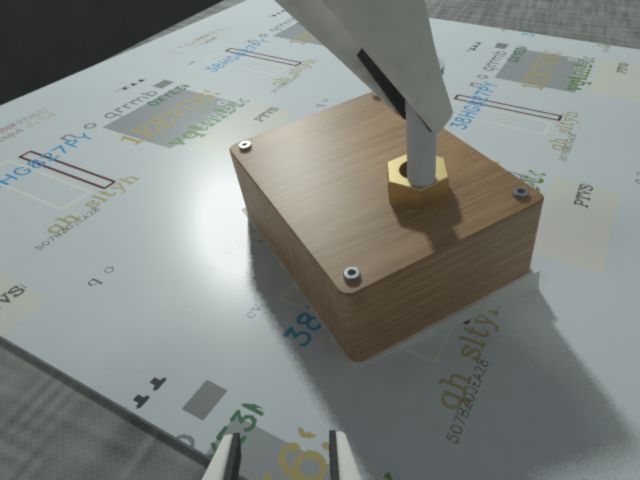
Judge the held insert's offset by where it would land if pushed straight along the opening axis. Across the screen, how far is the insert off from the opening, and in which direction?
1.3 mm to the right
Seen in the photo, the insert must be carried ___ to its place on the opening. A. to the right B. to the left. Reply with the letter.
B
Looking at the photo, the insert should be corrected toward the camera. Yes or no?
No
